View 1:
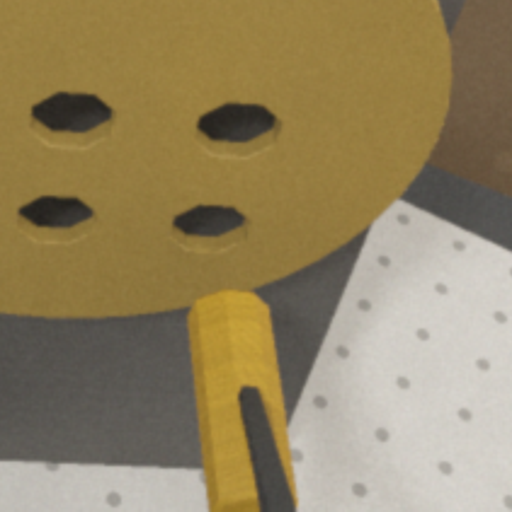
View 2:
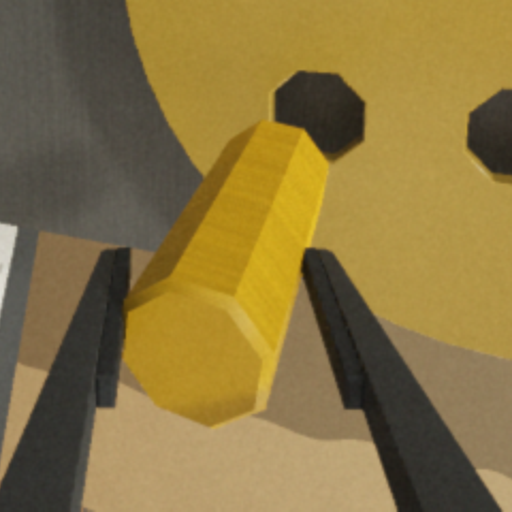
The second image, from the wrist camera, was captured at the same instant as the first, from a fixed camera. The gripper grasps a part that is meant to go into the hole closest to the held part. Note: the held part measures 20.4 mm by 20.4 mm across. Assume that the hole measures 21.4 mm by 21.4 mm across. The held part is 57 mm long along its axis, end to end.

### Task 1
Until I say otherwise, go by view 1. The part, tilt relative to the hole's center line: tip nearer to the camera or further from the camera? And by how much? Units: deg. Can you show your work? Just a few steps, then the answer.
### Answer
Tip at (227, 307)
50 mm back along its center line: (250, 487)
If it were straight, that would be at (244, 485)
The difference has a component of 3.0 px further from the camera
At about 1.89 px/mm, that's 3.0 / 1.89 = 1.6 mm
Its rear end leans asin(1.6 / 50) = 2° that way, so its tip points nearer to the camera
Answer: 2° nearer
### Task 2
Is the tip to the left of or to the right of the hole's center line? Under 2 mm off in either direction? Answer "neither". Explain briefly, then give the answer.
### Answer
Tip at (227, 307), hole at (209, 229)
Gap along the axis ≈ 21.6 mm
Pushed straight in, it lands at (220, 241)
Its miss has a component of 9.7 px to the right
Scale that way ≈ 3.56 px/mm
Offset = 9.7 / 3.56 = 2.7 mm
Answer: Right
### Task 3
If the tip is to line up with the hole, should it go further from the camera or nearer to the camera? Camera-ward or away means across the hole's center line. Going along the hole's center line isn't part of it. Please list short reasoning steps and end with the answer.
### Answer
View 1: tip at (227, 307), hole at (209, 229)
View 2: tip at (276, 167), hole at (316, 116)
Let g be the gap along the axis, d the offset away from view 1's camera, and s the offset to the right in view 1
s ≈ 2.7 mm
In view 1 it looks 21.2 mm out along the axis: 0.82 g + 0.58 d = 21.2
In view 2 it looks -4.2 mm across the axis (right is positive): -0.88 d + 0.47 s = -4.2
Solving: g = 21.5 mm, d = 6.2 mm
Answer: Nearer
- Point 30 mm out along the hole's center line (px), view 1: (218, 323)
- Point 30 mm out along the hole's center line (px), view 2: (298, 169)
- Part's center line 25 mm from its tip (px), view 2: (248, 230)
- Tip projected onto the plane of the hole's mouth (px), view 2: (292, 130)
